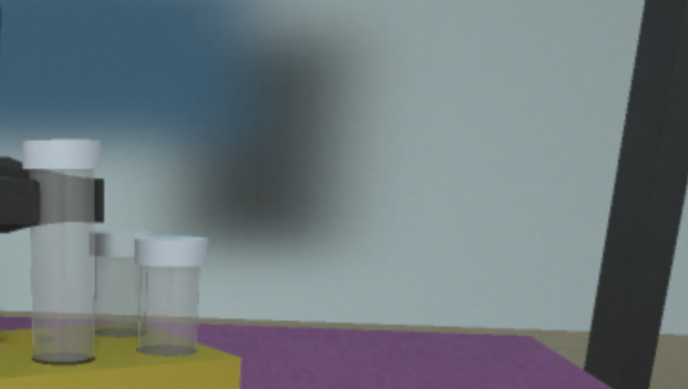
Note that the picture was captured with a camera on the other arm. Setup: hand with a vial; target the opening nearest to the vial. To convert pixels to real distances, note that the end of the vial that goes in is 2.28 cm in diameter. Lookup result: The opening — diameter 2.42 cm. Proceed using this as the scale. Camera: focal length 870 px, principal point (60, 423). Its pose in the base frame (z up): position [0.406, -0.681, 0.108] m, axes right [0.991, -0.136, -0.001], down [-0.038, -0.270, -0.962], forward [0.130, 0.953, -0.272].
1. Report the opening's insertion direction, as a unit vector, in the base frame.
[0.00, 0.00, -1.00]
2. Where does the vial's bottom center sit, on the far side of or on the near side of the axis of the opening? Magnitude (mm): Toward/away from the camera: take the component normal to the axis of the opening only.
Hard to tell from this view: somewhere between 4 mm to the near side and 12 mm to the far side. I'd look again from closer, or from another side.
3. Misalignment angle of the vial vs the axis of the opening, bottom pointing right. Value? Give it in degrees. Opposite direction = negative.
0
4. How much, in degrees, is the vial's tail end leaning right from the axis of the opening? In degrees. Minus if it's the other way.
0
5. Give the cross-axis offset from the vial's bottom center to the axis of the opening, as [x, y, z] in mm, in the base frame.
[0.2, 0.1, 0.0]
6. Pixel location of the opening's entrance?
(63, 358)
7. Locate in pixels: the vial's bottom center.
(63, 358)
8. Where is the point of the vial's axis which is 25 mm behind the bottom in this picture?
(62, 291)
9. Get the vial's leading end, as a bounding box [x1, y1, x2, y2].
[36, 352, 90, 363]
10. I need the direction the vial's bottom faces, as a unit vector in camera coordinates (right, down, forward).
[0.01, 0.96, 0.28]
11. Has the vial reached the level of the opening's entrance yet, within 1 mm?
yes
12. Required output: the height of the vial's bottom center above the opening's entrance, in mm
0
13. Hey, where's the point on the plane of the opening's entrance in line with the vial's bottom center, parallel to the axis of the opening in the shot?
(63, 358)
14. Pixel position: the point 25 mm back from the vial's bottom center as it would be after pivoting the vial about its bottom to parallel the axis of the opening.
(63, 291)
